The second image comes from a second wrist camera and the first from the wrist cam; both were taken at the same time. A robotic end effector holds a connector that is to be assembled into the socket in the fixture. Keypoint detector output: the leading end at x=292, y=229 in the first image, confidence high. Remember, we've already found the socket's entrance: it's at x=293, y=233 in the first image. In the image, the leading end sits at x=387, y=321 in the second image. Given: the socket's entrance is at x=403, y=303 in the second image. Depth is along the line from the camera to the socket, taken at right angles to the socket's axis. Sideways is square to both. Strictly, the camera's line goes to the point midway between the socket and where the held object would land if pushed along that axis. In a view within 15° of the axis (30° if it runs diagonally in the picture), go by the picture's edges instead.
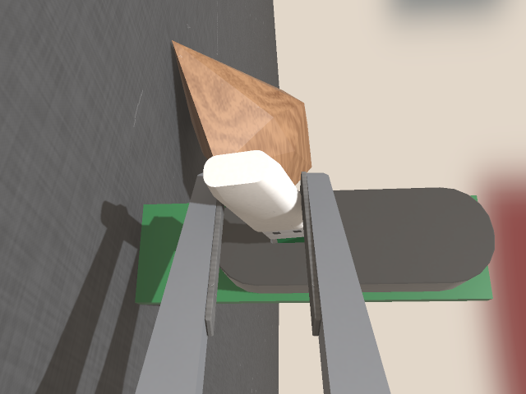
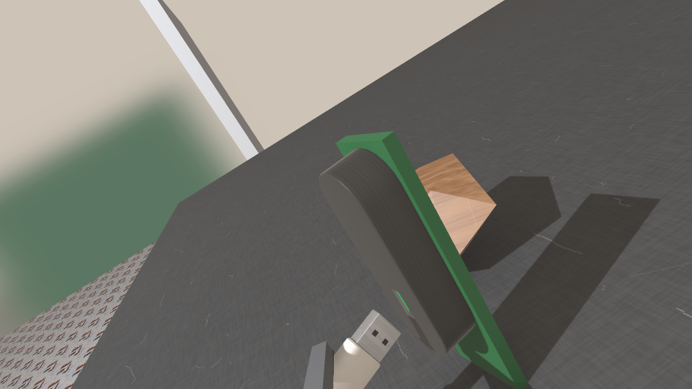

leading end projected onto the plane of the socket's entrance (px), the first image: x=293, y=237

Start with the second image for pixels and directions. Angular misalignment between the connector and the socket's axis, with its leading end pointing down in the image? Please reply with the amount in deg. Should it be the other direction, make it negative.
-10
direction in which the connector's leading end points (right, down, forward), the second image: [0.63, -0.74, 0.22]
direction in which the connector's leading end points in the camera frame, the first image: [0.30, 0.32, 0.90]
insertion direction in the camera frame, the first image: [0.08, 0.34, 0.94]
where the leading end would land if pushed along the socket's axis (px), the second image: x=405, y=304
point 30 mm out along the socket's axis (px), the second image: x=335, y=365
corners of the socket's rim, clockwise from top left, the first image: x=270, y=225, x=315, y=224, x=316, y=242, x=270, y=243
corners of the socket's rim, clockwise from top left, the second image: x=390, y=288, x=398, y=292, x=415, y=319, x=407, y=314

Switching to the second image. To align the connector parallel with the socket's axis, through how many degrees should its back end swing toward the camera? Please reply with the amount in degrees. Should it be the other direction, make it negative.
+7

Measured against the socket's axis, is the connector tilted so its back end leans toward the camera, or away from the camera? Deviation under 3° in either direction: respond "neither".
away

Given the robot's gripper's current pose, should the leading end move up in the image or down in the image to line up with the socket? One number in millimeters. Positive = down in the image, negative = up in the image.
-1

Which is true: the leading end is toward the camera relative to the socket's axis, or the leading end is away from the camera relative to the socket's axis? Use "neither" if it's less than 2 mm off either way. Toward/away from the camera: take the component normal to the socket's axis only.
neither
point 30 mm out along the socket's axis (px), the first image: x=289, y=197
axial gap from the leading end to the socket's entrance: 8 mm
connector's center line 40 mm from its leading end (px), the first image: x=239, y=173

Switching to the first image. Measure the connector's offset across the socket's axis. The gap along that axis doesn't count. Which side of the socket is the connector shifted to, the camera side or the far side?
The camera side, 1 mm.

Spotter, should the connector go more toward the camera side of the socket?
No
